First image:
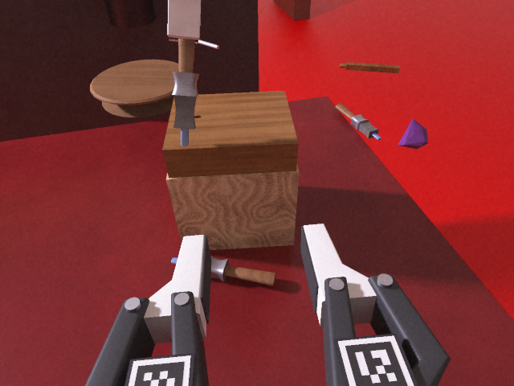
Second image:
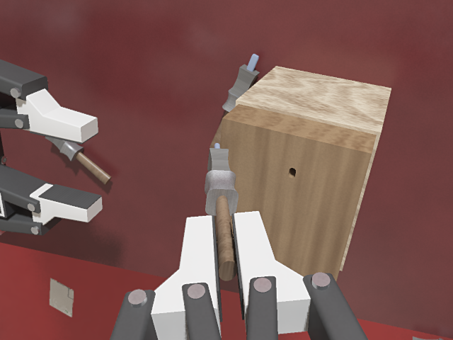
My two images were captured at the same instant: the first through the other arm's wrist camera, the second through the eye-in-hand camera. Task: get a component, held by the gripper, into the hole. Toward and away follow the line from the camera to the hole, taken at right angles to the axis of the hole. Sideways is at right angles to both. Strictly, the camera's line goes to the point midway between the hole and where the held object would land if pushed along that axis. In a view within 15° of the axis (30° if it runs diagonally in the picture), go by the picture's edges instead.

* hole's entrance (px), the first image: (197, 116)
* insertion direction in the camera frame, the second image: [0.38, -0.44, 0.82]
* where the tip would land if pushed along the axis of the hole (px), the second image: (219, 144)
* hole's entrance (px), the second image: (292, 173)

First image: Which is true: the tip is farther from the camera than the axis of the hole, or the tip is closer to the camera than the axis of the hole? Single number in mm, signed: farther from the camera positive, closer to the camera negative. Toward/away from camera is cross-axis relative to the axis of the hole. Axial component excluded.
-31.9

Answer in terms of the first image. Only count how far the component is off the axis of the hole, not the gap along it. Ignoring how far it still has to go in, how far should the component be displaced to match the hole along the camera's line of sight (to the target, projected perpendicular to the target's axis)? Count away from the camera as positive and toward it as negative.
+31.9 mm
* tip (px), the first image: (184, 145)
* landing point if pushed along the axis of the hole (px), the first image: (185, 149)
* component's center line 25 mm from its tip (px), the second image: (220, 183)
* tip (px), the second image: (216, 146)

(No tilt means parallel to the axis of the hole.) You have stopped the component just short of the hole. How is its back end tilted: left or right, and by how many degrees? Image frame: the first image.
Right, 11°
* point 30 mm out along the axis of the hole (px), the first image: (190, 67)
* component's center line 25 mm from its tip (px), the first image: (185, 96)

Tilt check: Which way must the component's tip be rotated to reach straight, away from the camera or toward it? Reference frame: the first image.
The tip must be rotated 25° away from the camera.

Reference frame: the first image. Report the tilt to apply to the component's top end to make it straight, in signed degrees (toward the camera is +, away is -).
+25°

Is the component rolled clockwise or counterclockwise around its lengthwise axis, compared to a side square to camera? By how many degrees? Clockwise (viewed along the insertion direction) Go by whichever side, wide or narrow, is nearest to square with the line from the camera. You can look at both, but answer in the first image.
Can't tell exactly from this view: probably between 57 degrees clockwise and 1 degree counterclockwise. I'd look again from closer, or from another side.
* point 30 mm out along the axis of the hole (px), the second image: (270, 210)
